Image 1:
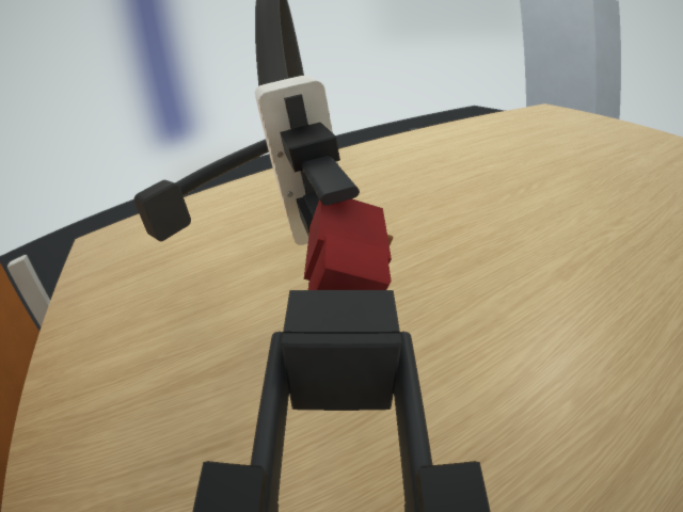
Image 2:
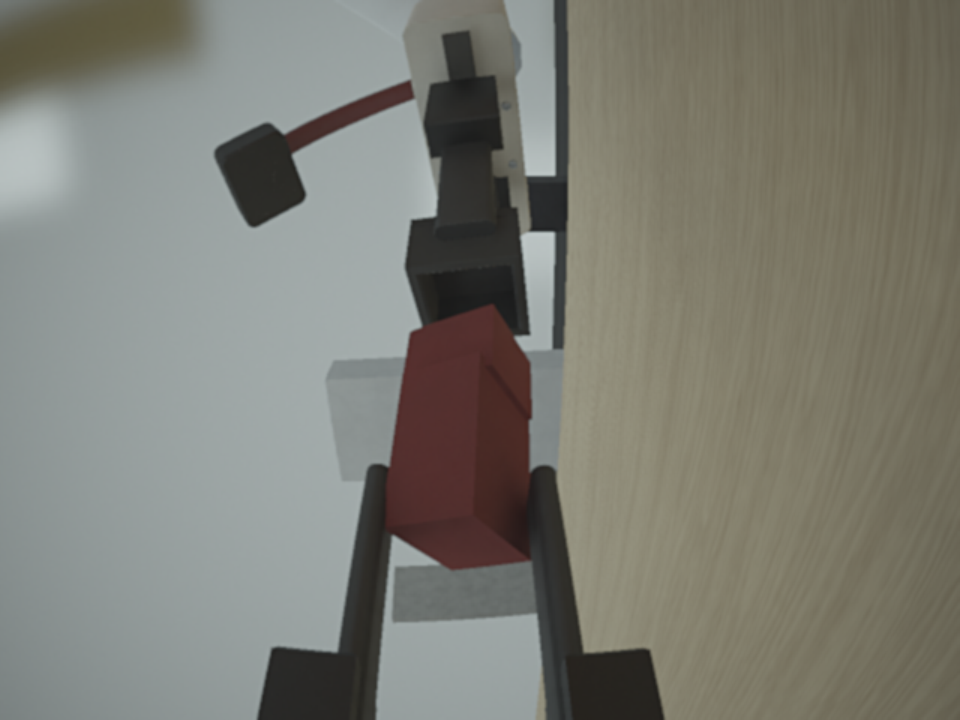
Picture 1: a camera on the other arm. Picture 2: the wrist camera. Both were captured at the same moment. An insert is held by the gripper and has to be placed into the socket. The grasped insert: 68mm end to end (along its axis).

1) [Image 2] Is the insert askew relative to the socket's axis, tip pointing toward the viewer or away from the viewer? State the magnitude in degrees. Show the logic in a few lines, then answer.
If it were straight, the insert would be seen about 49° from end-on
It's seen about 49° from end-on
Its tail end leans 49 - 49 = 0°
Final answer: 0 deg
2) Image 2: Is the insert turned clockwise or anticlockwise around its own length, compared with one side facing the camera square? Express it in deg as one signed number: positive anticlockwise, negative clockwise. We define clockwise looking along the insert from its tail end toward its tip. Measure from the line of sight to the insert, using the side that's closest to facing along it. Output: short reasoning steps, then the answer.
Across its tip, its midline runs from (434, 355) to (511, 332)
Square to the camera, that would run from (429, 342) to (514, 347)
So it's rolled about 29° anticlockwise
Final answer: +29
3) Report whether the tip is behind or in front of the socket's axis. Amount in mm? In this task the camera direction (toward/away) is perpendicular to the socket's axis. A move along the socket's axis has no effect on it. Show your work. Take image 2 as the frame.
Image 2: tip at (471, 344), socket at (471, 304)
Image 1: tip at (347, 299), socket at (341, 326)
Let g be the gap along the axis, d the offset away from image 2's camera, and s the offset to the right in image 2
s ≈ 0.1 mm
In image 2 it looks 12.9 mm out along the axis: 0.7 g + 0.71 d = 12.9
In image 1 it looks 2.4 mm across the axis (right is positive): 0.99 d + 0.14 s = 2.4
Solving: g = 16.0 mm, d = 2.4 mm
Final answer: 2.4 mm behind
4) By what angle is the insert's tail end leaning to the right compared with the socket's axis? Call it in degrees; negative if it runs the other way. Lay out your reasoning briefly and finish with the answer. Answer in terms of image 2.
Tip at (471, 344)
50 mm back along its center line: (463, 485)
If it were straight, that would be at (472, 484)
The difference has a component of 8.8 px to the left
At about 3.73 px/mm, that's 8.8 / 3.73 = 2.4 mm
Its tail end leans asin(2.4 / 50) = 3° that way, so its tip points to the right
Final answer: -3
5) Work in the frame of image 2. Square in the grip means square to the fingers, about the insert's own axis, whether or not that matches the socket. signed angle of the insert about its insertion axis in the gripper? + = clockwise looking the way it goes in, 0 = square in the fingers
-28°
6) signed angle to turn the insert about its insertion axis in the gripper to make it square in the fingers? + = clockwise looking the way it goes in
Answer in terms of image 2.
+28°
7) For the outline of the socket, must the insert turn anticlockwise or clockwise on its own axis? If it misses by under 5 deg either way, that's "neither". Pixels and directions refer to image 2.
Clockwise
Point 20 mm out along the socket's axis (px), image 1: (341, 294)
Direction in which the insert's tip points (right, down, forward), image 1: [0.00, 0.60, -0.80]
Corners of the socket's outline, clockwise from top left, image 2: (418, 276), (511, 266), (519, 329), (436, 337)
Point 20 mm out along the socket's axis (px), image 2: (471, 348)
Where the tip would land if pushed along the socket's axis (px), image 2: (471, 309)
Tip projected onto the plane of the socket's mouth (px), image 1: (347, 326)
